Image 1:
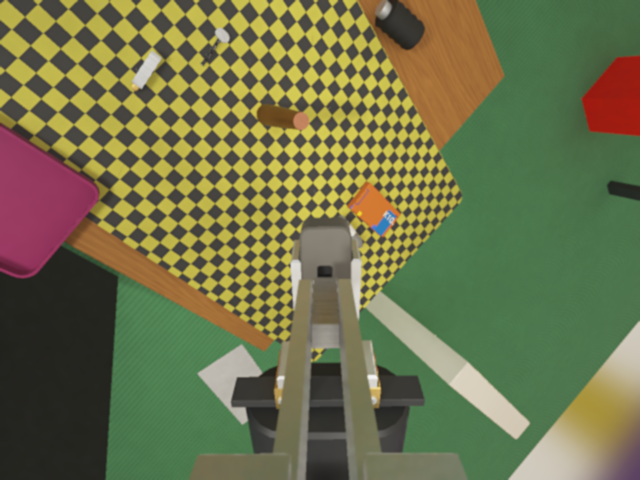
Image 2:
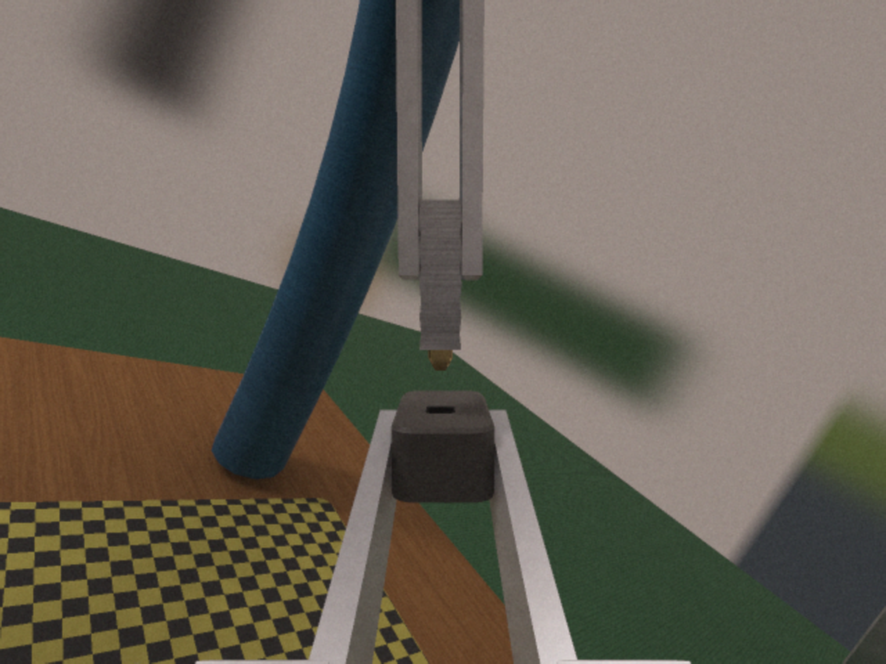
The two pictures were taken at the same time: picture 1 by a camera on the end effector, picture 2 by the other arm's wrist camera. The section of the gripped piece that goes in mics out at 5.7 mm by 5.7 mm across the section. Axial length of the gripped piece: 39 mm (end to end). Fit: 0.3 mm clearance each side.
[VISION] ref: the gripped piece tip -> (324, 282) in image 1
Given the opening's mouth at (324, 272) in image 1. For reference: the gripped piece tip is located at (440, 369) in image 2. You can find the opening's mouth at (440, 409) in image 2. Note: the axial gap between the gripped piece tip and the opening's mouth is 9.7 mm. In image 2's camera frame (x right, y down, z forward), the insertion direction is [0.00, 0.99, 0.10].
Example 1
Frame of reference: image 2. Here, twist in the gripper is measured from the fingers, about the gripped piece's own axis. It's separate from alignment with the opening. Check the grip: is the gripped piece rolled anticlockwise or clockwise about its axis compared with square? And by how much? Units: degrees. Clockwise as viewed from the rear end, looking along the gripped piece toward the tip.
0°
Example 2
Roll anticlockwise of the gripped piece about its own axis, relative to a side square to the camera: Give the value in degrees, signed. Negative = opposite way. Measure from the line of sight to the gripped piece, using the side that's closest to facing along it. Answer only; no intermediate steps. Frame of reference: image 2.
0
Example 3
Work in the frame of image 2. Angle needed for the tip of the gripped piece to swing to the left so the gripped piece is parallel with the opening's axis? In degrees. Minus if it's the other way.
0
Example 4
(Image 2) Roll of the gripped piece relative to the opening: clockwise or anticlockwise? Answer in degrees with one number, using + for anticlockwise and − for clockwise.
0
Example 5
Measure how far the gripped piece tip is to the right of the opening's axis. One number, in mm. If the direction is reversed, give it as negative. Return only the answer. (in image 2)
0.0
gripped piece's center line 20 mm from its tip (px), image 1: (325, 306)
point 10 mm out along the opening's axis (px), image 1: (324, 282)
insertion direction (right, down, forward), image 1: [0.01, -0.32, 0.95]
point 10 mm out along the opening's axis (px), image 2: (440, 368)
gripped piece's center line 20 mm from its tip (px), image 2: (440, 285)
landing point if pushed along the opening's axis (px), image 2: (440, 409)
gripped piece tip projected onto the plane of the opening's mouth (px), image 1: (324, 272)
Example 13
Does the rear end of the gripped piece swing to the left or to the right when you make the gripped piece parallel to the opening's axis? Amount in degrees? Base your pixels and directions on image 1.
0°
